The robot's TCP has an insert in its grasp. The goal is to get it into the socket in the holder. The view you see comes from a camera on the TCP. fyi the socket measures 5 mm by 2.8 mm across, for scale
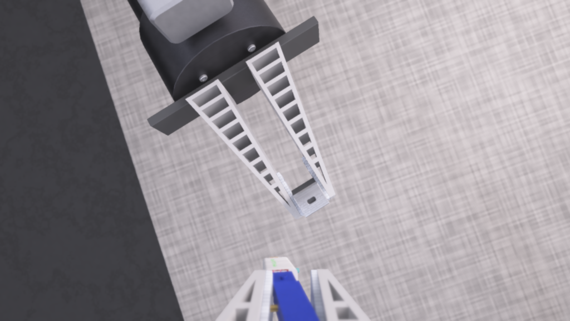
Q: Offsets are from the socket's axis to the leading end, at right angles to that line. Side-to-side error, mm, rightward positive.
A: -21 mm
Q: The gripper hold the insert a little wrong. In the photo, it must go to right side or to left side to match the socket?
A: Right side
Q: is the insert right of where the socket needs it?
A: no
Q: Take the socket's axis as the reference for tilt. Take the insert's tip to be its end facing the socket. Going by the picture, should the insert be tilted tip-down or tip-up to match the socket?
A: tip-up
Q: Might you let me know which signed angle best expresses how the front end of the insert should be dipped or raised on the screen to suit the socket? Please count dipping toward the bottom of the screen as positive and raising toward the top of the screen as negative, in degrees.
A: -4°
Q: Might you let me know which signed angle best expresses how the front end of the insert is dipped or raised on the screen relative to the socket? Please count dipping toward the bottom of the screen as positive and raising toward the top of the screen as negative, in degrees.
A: +4°
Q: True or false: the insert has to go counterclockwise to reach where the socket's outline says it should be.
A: True.
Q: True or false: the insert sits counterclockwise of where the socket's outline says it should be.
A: False.
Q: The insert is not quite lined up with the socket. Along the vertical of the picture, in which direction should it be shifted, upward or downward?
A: Upward
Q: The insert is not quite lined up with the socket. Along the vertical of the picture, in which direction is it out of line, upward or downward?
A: Downward
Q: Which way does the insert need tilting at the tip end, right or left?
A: Right
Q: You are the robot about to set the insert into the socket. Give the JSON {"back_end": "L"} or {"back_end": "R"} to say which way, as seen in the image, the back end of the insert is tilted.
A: {"back_end": "R"}
